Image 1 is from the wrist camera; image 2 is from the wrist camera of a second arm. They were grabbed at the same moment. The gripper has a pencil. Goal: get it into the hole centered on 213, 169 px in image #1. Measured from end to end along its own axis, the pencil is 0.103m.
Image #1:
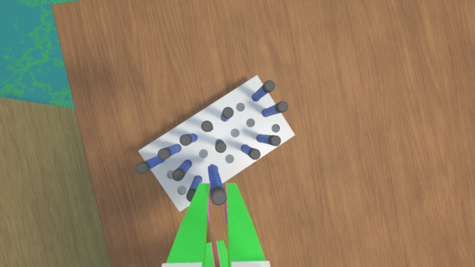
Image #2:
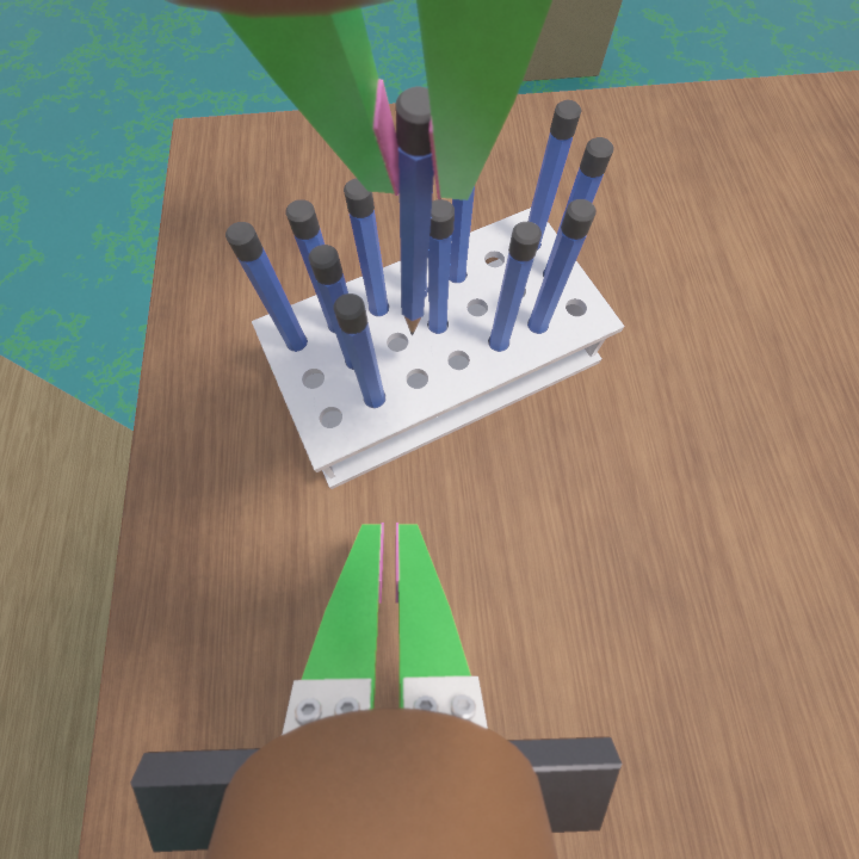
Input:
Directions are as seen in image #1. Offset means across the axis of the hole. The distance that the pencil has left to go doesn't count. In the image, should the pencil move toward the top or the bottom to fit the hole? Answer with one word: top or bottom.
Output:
bottom

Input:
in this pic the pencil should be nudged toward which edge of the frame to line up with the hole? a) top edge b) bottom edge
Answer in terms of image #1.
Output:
b

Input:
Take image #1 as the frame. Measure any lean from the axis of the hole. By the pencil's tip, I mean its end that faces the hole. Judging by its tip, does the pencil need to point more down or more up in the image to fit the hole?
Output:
down

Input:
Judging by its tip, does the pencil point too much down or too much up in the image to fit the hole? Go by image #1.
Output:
up

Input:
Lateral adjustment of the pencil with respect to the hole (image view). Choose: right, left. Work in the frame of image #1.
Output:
Right

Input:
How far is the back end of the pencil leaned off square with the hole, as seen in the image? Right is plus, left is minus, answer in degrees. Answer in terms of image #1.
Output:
3.5°

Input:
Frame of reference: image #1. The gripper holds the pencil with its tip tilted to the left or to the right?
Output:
The tip is tilted to the left.
